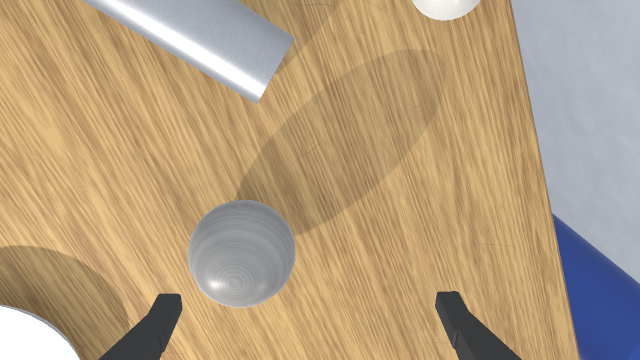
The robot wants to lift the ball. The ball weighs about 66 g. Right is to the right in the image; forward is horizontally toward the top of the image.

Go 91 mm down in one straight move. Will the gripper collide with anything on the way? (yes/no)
yes
